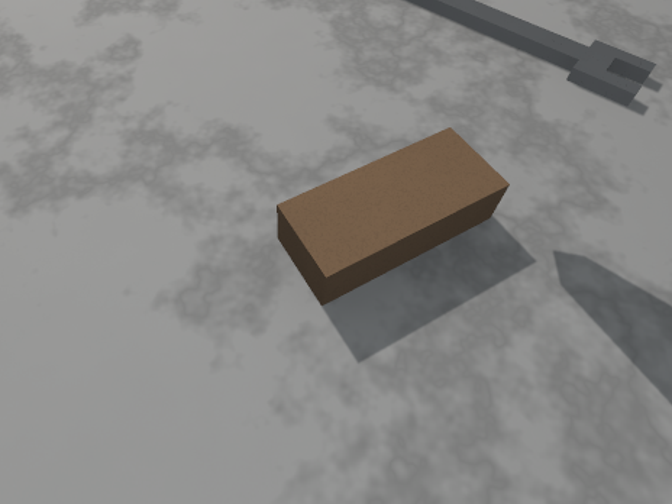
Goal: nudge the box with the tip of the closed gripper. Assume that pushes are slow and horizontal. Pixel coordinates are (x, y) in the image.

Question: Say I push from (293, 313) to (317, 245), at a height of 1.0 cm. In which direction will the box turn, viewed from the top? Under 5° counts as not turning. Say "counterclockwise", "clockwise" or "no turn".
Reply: clockwise
